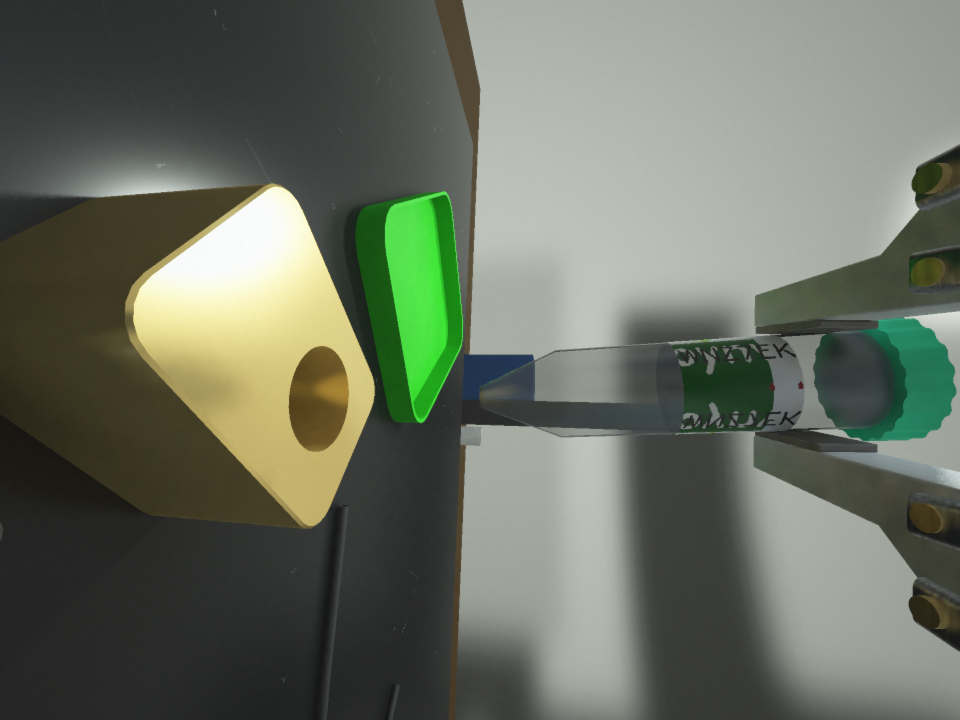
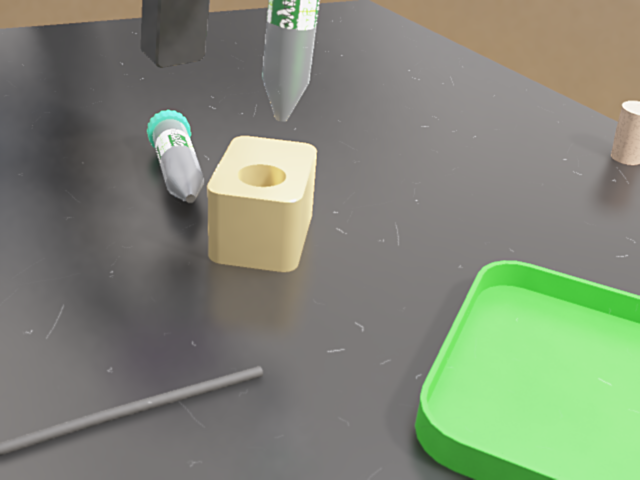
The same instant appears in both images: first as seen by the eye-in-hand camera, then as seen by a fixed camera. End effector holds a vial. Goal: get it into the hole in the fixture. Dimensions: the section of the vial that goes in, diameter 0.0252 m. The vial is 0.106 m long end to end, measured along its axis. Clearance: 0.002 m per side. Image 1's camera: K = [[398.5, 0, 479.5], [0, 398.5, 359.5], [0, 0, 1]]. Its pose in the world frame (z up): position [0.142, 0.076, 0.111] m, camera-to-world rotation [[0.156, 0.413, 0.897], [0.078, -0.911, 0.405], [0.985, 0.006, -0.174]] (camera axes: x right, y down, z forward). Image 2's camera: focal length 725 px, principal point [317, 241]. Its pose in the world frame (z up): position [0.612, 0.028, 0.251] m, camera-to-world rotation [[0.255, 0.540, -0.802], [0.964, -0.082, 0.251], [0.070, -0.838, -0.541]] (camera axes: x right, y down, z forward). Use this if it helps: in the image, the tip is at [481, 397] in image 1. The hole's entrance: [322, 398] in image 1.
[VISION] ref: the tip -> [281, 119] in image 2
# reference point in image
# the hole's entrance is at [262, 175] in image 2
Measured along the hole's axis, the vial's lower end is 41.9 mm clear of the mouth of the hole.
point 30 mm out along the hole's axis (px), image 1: [426, 401]
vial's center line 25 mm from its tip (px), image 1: [566, 393]
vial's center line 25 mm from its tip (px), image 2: [286, 75]
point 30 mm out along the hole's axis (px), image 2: [263, 128]
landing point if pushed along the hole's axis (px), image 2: [278, 186]
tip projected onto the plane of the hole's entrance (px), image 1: [351, 394]
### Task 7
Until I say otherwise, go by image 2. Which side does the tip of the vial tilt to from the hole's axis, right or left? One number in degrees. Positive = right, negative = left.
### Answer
-3
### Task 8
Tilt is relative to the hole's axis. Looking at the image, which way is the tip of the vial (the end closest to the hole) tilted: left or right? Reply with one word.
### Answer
left
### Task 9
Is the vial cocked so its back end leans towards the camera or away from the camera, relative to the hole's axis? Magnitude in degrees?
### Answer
2° away
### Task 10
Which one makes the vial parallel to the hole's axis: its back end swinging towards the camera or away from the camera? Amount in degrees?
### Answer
2° towards
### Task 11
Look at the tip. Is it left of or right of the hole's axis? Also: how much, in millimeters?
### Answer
9.6 mm right
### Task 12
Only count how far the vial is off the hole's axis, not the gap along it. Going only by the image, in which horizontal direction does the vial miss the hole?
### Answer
Rightward
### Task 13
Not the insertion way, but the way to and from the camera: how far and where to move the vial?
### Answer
13.0 mm farther from the camera
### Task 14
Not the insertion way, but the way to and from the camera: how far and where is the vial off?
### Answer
13.0 mm too close to the camera
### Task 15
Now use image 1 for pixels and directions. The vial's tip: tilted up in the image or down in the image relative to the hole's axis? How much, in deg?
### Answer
4° down
